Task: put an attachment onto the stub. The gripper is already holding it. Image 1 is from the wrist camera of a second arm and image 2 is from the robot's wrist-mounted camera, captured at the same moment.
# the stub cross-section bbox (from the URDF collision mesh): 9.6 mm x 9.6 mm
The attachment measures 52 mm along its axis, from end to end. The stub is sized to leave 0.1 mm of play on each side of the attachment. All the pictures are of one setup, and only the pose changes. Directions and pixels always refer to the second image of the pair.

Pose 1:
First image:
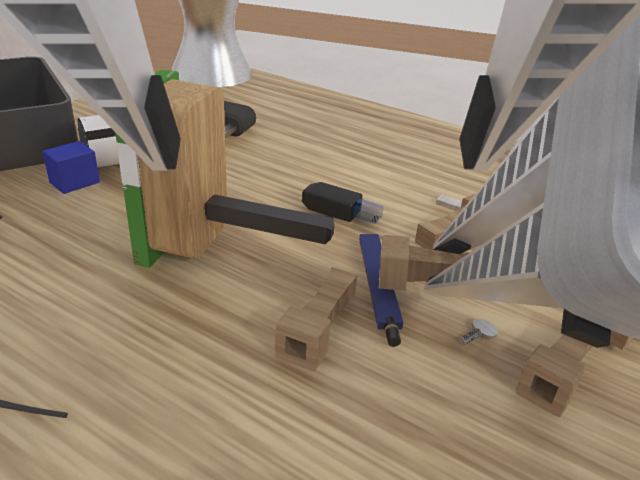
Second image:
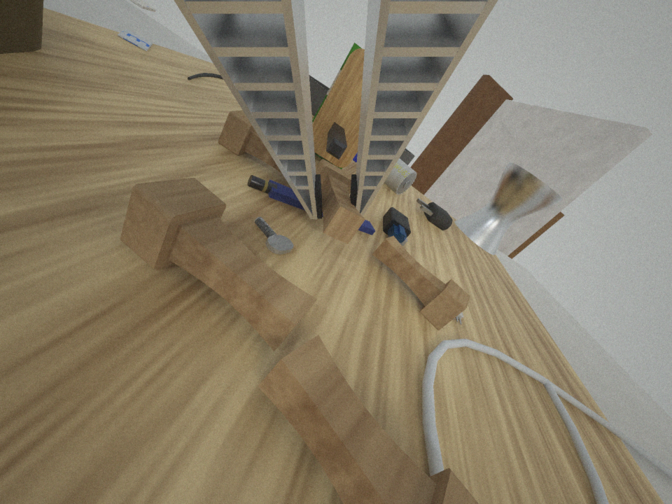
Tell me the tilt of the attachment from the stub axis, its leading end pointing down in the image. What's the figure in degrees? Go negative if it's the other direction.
0
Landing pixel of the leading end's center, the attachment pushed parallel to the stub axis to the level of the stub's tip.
[328, 169]

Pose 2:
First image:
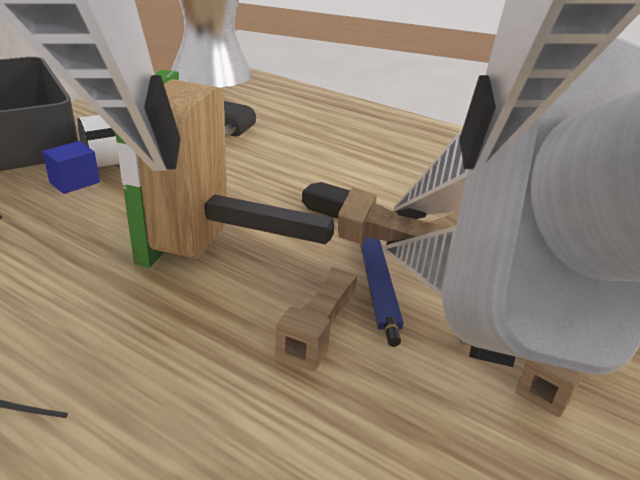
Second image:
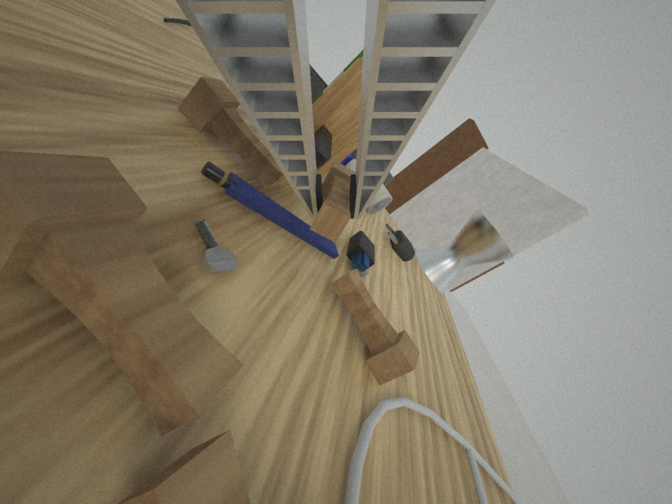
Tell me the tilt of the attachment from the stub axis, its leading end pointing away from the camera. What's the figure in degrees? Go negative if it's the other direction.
2
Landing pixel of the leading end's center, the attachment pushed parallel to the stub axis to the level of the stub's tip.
[342, 183]

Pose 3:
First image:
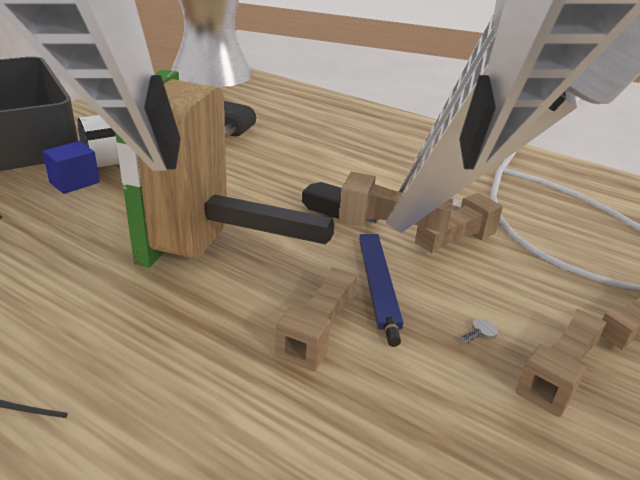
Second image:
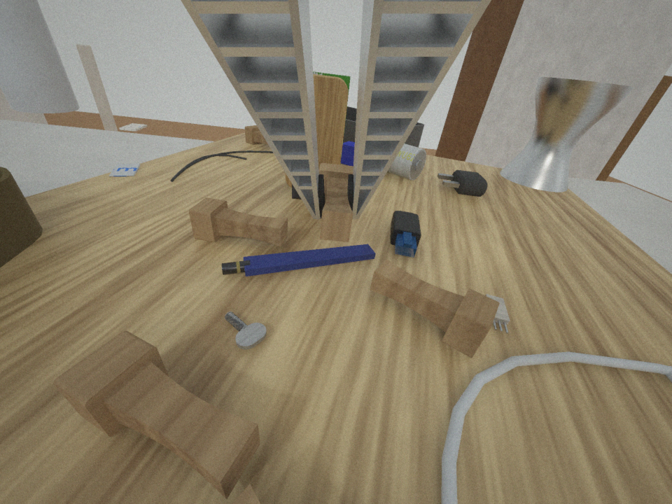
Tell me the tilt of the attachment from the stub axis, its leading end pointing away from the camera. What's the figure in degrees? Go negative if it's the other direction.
0
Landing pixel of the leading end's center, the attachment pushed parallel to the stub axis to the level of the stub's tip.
[336, 181]
